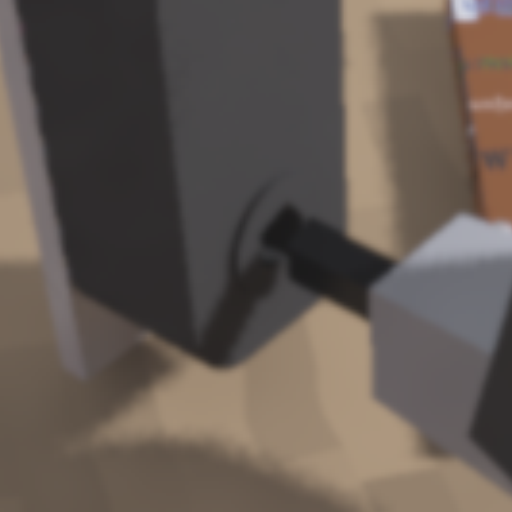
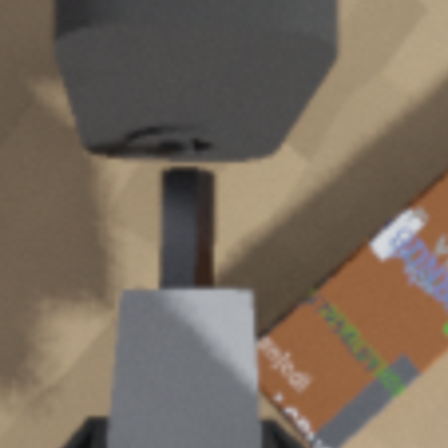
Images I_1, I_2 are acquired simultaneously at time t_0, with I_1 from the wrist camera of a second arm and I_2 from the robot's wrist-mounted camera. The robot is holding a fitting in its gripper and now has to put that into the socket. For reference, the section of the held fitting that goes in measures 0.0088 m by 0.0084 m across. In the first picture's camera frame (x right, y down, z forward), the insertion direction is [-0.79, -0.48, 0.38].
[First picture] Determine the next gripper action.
It's lined up and straight, so push it straight in.
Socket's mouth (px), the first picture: [281, 236]
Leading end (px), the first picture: [304, 248]
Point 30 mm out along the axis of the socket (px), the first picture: [462, 331]
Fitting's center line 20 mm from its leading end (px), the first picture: [424, 311]
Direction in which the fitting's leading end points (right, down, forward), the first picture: [-0.79, -0.48, 0.38]
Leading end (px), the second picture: [185, 171]
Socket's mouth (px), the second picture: [185, 146]
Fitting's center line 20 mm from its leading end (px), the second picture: [183, 302]
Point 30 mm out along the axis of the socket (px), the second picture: [183, 342]
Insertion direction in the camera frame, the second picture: [0.01, -1.00, 0.07]
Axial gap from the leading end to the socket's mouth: 4 mm
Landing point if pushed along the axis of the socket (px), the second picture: [185, 146]
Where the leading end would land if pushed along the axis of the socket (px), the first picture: [281, 236]
